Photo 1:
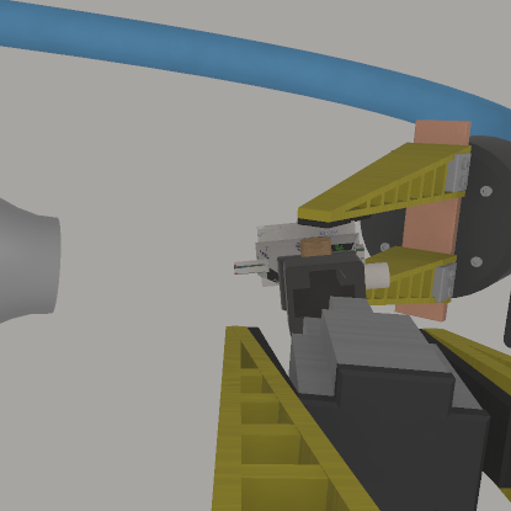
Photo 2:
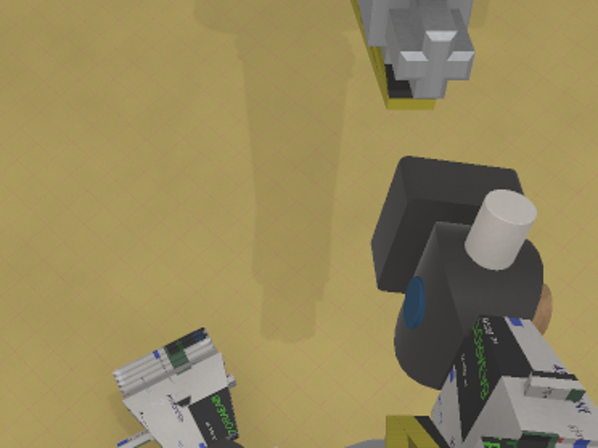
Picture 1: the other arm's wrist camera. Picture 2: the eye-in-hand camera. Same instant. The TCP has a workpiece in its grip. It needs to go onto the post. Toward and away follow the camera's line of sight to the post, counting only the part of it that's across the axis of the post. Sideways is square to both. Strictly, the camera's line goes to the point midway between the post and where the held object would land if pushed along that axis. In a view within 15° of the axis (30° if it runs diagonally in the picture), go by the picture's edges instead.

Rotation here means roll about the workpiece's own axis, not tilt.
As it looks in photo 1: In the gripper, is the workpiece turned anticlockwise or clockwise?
Anticlockwise

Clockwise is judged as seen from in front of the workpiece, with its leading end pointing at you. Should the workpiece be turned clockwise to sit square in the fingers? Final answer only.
Yes

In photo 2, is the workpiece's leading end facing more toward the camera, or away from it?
Away

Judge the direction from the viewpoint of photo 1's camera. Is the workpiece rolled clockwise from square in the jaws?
No

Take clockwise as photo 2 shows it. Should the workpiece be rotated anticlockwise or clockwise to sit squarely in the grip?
Anticlockwise
